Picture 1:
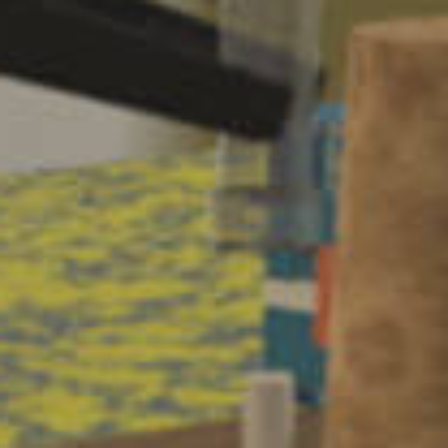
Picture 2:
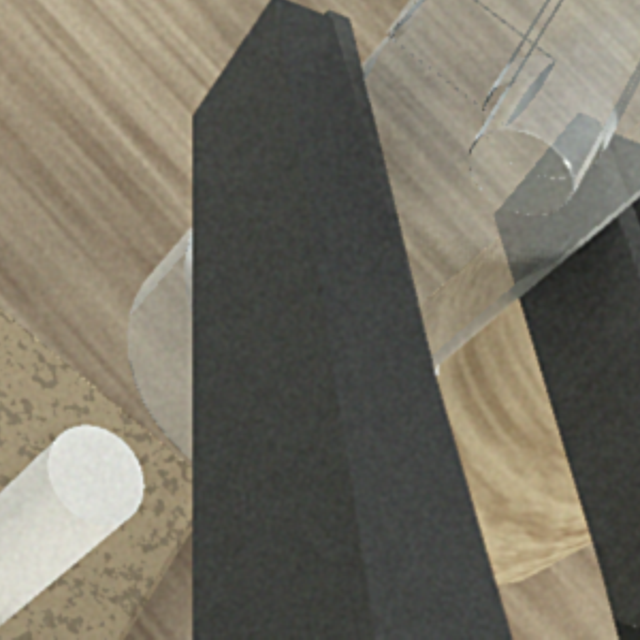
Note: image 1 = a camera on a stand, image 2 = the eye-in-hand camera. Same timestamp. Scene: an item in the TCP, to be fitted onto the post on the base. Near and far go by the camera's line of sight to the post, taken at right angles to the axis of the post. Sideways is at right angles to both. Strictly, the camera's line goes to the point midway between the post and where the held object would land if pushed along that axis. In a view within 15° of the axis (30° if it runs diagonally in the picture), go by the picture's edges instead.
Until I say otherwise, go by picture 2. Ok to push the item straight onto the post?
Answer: No. Tilt the item's tail end 2.2 degrees farther from the camera, pivoting on its leading end. Shift the item 1.7 mm up in the image. Then push it straight on.
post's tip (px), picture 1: (269, 376)
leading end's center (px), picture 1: (263, 246)
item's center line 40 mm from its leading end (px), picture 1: (270, 19)
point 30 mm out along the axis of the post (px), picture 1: (273, 211)
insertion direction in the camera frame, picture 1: [0.03, 0.95, 0.31]
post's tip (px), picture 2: (96, 474)
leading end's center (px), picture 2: (250, 367)
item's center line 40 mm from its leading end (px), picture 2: (564, 60)
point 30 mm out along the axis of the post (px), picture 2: (280, 308)
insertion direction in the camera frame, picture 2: [-0.40, 0.53, 0.75]
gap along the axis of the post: 23.8 mm
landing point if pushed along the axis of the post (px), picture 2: (106, 493)
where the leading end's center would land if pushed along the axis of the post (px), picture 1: (260, 377)
